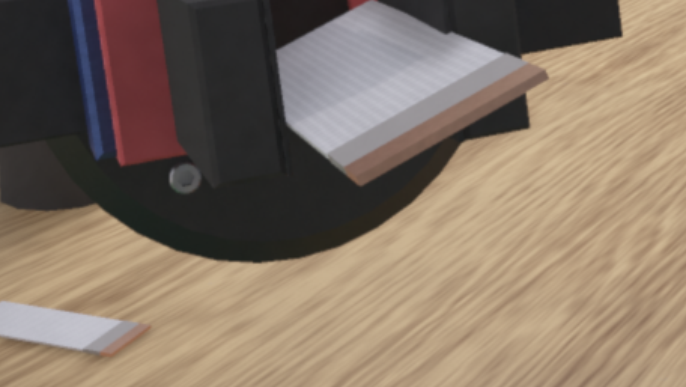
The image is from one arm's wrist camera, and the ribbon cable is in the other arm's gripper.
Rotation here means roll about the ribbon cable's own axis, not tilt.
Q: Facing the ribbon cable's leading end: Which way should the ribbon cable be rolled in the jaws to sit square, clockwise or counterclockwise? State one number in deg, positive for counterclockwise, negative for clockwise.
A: -18
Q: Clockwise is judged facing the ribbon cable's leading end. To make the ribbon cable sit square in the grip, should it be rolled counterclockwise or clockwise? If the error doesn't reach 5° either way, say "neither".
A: clockwise
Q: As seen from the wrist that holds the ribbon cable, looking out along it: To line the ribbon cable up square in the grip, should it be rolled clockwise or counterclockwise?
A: counterclockwise
